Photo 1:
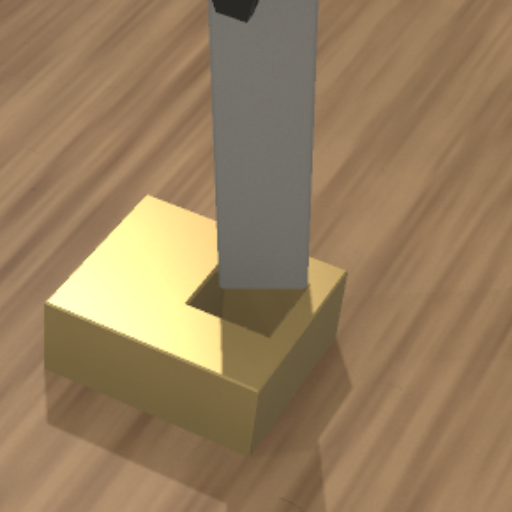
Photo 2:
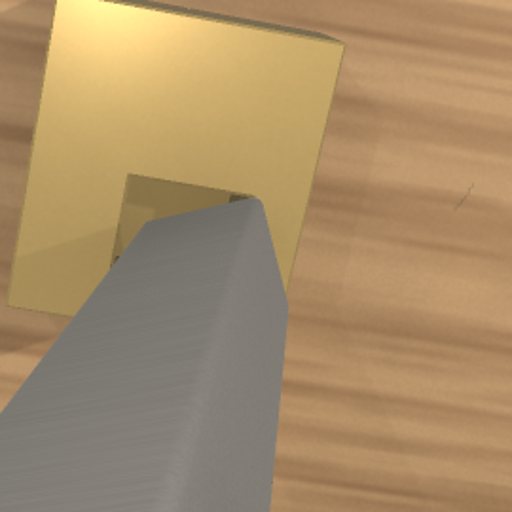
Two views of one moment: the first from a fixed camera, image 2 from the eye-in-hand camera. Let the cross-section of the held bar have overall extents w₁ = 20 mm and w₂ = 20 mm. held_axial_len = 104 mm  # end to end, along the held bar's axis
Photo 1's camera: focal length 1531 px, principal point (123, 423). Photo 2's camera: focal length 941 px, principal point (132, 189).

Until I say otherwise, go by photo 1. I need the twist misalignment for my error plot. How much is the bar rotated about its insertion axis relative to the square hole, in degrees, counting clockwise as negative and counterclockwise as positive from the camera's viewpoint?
26°
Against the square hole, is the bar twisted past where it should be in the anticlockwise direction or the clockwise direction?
anticlockwise
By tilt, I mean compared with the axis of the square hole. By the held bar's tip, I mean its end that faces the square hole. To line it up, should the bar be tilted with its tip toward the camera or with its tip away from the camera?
Tilt it 11° with its tip toward the camera.
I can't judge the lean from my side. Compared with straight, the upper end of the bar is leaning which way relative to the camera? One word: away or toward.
toward
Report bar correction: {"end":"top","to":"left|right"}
{"end":"top","to":"right"}
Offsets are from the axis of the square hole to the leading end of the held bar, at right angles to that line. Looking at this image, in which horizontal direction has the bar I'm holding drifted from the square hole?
To the right.
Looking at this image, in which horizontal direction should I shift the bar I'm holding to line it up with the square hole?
To the left.
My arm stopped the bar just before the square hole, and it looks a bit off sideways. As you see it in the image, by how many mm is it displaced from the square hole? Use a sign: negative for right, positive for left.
-2.4 mm
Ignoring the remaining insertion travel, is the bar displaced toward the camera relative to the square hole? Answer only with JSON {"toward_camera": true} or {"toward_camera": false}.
{"toward_camera": false}
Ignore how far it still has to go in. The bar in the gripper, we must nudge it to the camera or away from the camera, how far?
To the camera, 5.0 mm.
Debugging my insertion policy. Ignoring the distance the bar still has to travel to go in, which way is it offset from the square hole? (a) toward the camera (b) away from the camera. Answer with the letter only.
b
